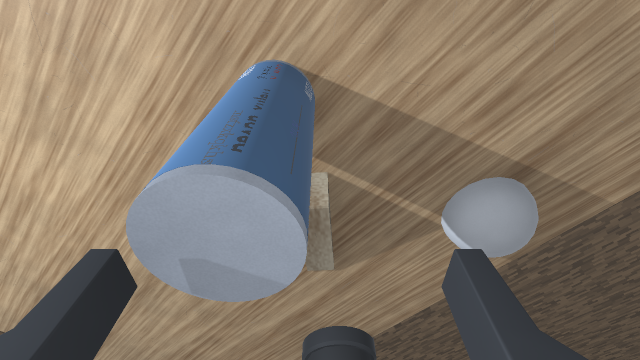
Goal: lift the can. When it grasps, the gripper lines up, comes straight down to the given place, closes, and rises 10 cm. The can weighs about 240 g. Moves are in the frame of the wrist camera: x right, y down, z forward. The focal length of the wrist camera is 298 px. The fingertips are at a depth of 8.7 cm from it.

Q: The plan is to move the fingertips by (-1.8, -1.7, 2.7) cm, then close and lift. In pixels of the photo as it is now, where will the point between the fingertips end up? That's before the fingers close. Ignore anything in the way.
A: (248, 204)

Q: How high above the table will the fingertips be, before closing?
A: 10.8 cm

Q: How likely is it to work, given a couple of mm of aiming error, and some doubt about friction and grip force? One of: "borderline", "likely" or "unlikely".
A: likely
